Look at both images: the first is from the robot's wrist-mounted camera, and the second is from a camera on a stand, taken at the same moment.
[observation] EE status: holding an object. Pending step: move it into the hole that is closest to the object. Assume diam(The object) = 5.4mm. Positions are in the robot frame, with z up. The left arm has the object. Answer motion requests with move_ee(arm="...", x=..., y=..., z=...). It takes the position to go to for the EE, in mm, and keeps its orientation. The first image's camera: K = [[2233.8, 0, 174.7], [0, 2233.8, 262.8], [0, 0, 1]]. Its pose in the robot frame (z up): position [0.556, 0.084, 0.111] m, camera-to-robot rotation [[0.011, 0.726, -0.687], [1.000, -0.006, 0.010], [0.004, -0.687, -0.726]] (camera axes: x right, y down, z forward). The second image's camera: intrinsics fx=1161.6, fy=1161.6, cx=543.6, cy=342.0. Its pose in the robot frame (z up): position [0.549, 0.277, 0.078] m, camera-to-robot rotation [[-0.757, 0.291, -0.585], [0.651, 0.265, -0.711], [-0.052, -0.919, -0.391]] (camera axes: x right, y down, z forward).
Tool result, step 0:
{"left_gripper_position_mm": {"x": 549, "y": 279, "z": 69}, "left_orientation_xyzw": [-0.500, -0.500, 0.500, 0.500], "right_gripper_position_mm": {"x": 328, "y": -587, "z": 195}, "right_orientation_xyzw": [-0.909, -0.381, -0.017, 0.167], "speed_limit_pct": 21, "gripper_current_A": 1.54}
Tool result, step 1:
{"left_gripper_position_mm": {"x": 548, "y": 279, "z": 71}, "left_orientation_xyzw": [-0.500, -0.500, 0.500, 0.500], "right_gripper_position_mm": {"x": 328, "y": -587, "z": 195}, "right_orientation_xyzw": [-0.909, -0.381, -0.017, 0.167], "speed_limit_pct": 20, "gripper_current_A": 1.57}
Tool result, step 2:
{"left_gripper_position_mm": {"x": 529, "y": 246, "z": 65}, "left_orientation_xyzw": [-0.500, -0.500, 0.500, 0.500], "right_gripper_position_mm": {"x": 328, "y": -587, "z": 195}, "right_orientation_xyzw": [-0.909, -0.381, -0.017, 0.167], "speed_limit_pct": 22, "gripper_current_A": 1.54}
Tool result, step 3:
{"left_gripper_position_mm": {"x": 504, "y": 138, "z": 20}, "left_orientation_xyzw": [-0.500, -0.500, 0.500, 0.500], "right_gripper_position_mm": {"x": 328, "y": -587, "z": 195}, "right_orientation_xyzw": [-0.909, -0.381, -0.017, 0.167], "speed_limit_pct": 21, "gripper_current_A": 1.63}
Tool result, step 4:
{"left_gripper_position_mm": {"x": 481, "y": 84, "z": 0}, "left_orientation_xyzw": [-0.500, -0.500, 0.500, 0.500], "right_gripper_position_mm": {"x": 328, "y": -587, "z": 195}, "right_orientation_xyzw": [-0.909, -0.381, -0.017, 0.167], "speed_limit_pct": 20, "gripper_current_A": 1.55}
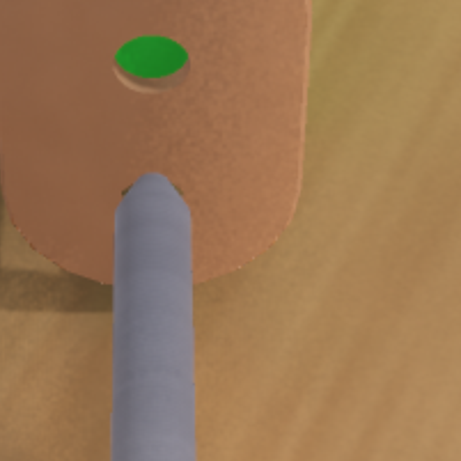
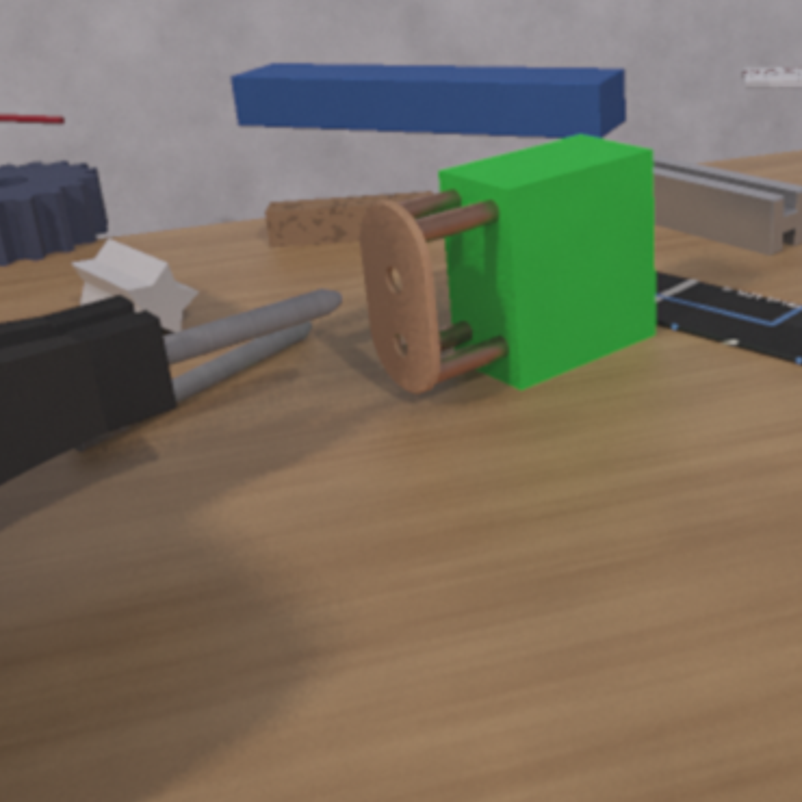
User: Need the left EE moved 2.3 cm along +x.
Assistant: move_ee(arm="left", x=504, y=84, z=0)

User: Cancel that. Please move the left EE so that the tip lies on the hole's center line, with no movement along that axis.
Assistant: move_ee(arm="left", x=481, y=84, z=0)
